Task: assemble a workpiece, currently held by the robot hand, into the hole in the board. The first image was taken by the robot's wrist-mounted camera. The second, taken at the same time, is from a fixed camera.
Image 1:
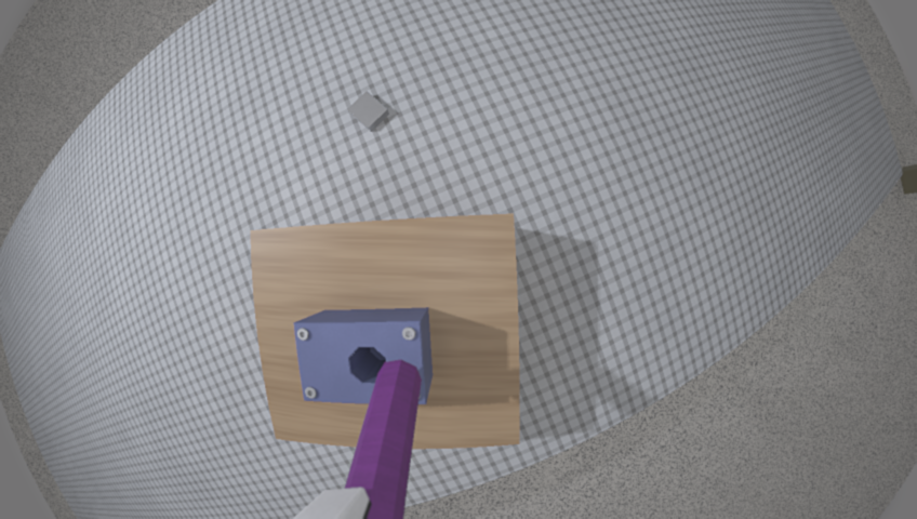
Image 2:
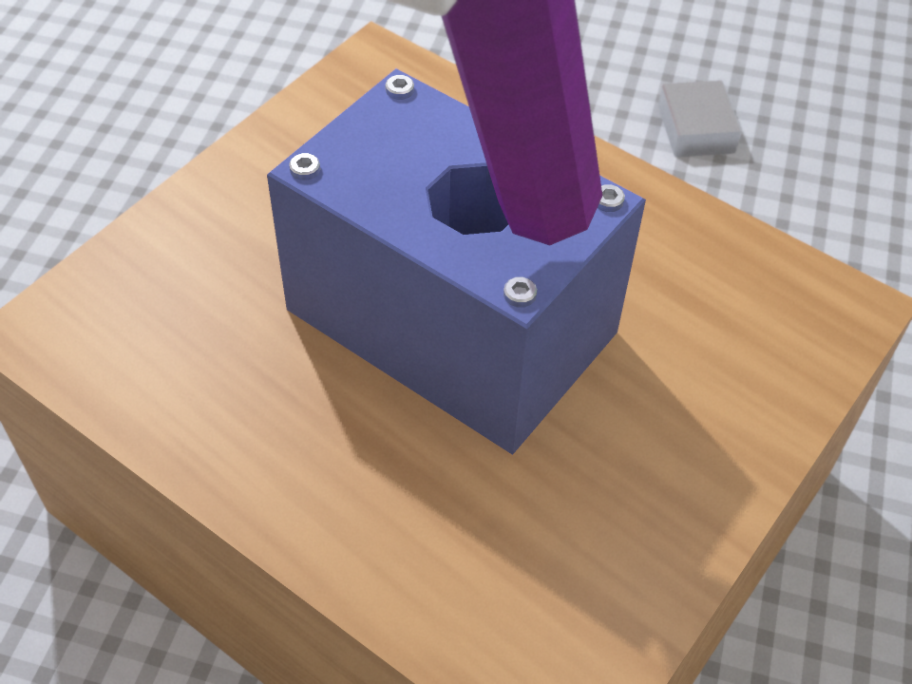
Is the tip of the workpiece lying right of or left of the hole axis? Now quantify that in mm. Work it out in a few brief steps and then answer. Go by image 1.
Tip at x=400, y=375, hole at x=367, y=365
Gap along the axis ≈ 11.6 mm
Pushed straight in, it lands at x=404, y=367
Its miss has a component of 36.3 px right
Scale that way ≈ 2.06 px/mm
Offset = 36.3 / 2.06 = 17.6 mm
So: 17.6 mm right
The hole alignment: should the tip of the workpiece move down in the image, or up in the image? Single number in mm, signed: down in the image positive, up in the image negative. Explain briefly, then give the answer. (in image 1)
Tip at x=400, y=375, hole at x=367, y=365
Gap along the axis ≈ 11.6 mm
Pushed straight in, it lands at x=404, y=367
Its miss has a component of 0.6 px down in the image
Scale that way ≈ 1.98 px/mm
Offset = 0.6 / 1.98 = 0.3 mm
So: -0.3
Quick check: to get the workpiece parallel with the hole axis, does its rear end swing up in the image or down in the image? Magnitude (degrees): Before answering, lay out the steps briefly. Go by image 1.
Tip at x=400, y=375
50 mm back along its center line: x=380, y=464
If it were straight, that would be at x=374, y=426
The difference has a component of 41.7 px down in the image
At about 2.58 px/mm, that's 41.7 / 2.58 = 16.2 mm
Its rear end leans asin(16.2 / 50) = 19° that way, so its tip points up in the image
So: 19° up
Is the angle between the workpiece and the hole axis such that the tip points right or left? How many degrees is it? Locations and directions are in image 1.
0°
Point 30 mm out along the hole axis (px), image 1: x=349, y=387
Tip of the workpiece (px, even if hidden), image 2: x=550, y=200
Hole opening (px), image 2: x=475, y=197
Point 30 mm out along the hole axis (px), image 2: x=481, y=80
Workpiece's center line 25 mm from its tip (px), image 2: x=534, y=127
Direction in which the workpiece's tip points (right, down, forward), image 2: [0.18, 0.37, 0.91]
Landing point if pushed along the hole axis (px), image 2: x=545, y=242
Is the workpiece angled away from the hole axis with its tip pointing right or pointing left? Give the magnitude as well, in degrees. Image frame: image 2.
10° right
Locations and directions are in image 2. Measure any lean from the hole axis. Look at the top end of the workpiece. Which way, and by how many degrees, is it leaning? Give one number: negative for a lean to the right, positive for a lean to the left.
+10°
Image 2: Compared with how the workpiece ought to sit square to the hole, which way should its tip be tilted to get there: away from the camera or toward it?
Toward it
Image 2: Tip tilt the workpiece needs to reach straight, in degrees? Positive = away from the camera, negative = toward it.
-16°
